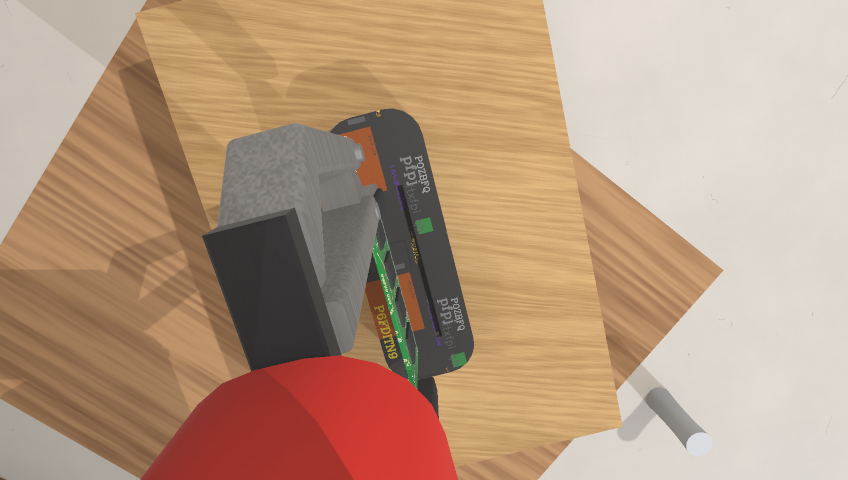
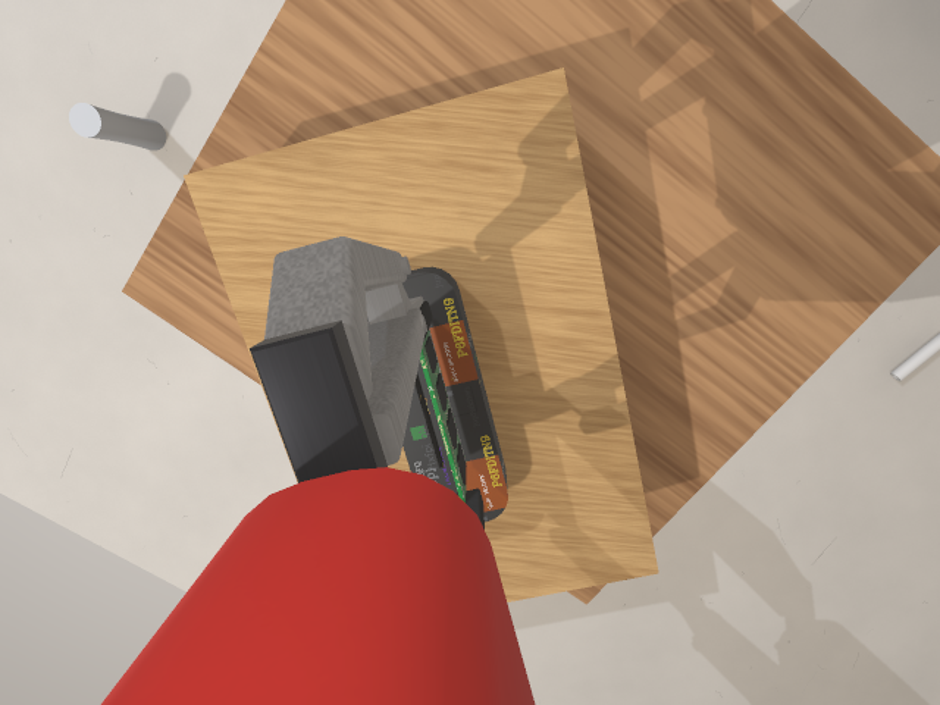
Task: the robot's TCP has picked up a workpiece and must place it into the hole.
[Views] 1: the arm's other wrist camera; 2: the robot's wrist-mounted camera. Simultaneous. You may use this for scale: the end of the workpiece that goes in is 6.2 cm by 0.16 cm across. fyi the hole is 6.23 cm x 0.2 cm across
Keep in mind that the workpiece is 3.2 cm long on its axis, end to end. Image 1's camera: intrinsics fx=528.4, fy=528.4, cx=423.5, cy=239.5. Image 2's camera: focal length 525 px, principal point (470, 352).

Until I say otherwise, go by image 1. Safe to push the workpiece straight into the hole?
No. Move the workpiece 9.2 mm to the right and 4.6 mm toward the viewer. Then guide it straight in.

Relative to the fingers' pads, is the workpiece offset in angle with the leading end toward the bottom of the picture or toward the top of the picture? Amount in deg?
0 degrees
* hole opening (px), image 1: (420, 263)
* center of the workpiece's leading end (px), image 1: (396, 278)
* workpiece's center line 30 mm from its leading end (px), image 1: (391, 307)
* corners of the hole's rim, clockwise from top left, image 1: (397, 188), (402, 187), (441, 334), (436, 335)
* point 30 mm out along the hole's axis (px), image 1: (422, 287)
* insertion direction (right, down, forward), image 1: [-0.03, -0.22, 0.97]
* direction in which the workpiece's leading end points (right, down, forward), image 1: [0.00, -0.24, 0.97]
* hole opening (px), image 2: (421, 397)
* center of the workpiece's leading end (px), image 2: (444, 390)
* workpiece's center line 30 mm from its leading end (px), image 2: (440, 418)
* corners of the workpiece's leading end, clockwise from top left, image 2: (421, 315), (425, 314), (465, 459), (461, 460)
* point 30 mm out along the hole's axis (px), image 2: (411, 428)
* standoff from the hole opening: 4.0 mm
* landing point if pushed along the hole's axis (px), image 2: (445, 386)
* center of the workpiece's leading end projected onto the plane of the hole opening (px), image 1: (396, 275)

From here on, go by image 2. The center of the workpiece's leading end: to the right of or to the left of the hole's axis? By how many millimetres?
right, 7.6 mm

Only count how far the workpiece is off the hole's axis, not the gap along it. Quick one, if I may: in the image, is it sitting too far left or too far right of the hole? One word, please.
right
